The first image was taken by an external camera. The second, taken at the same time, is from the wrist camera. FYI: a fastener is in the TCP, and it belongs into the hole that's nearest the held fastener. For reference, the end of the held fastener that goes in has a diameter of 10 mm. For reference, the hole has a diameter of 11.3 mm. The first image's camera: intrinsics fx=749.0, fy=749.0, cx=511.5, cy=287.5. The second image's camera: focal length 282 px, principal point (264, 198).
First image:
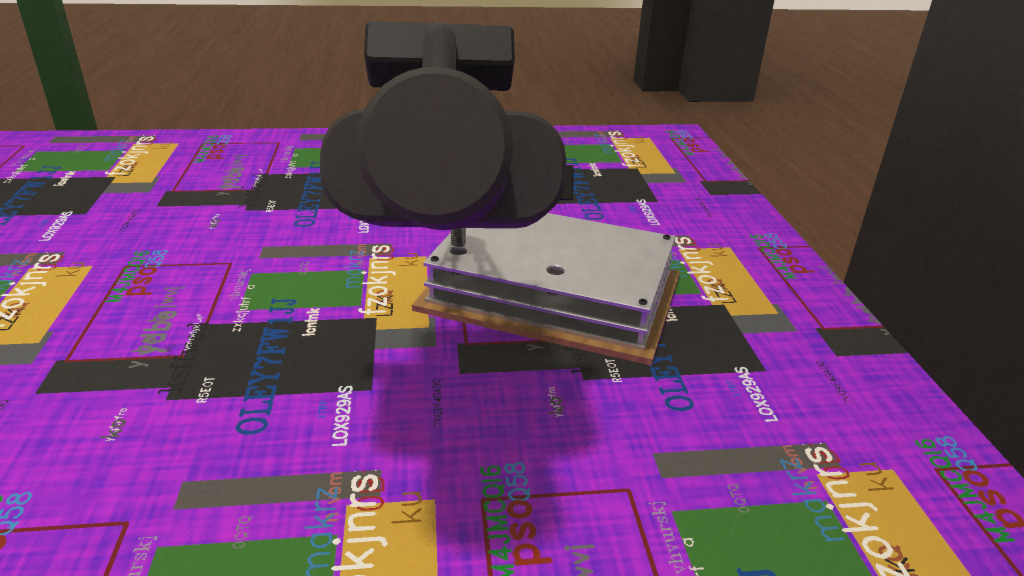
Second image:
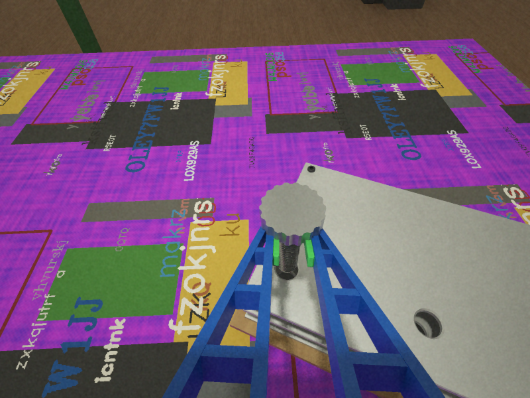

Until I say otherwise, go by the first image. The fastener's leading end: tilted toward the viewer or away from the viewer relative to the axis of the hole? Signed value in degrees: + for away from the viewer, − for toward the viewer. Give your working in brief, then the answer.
If it were straight, the fastener would be seen about 61° from end-on
It's seen about 61° from end-on
Its back end leans 61 - 61 = 0°
So: 0
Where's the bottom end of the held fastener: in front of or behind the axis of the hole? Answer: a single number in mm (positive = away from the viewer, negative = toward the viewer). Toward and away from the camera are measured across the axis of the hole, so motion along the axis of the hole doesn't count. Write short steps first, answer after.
The first image: leading end at (458, 244), hole at (458, 250)
The second image: leading end at (287, 263), hole at (287, 268)
Let g be the gap along the axis, d the offset away from the first image's camera, and s the offset to the right in the first image
s ≈ -0.1 mm
In the first image it looks 3.9 mm out along the axis: 0.87 g + 0.49 d = 3.9
In the second image it looks 2.2 mm out along the axis: 0.42 g + 0.9 d + 0.12 s = 2.2
Solving: g = 4.2 mm, d = 0.5 mm
So: +0.5
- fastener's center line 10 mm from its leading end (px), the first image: (458, 230)
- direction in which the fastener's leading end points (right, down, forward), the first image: [-0.03, 0.85, 0.53]
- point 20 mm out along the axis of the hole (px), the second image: (289, 249)
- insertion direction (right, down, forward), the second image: [0.02, 0.62, 0.79]
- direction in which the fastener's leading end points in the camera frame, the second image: [0.02, 0.62, 0.79]
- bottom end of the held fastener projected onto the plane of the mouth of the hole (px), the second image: (286, 267)
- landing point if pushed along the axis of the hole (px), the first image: (458, 249)
